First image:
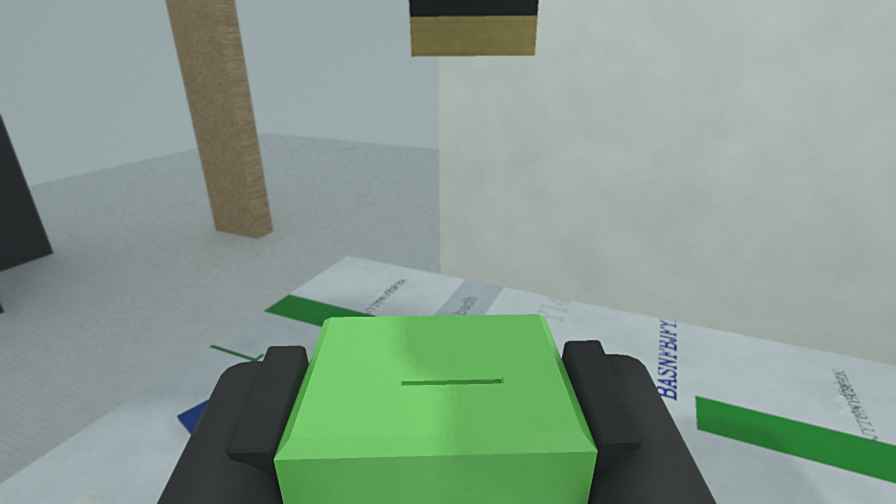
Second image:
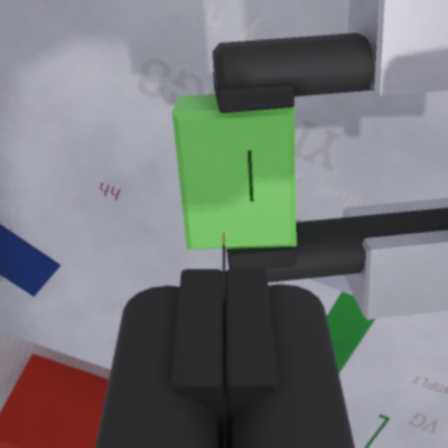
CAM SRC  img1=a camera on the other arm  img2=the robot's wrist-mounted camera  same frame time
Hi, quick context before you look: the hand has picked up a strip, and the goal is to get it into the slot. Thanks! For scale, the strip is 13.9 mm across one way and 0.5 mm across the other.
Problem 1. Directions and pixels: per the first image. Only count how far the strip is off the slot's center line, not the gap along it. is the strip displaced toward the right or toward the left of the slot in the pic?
toward the right

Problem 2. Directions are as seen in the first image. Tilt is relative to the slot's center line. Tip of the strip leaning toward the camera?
No

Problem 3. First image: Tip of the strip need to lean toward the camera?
Yes

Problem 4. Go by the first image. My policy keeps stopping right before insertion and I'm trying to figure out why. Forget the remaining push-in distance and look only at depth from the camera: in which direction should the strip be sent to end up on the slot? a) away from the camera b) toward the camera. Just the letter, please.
b
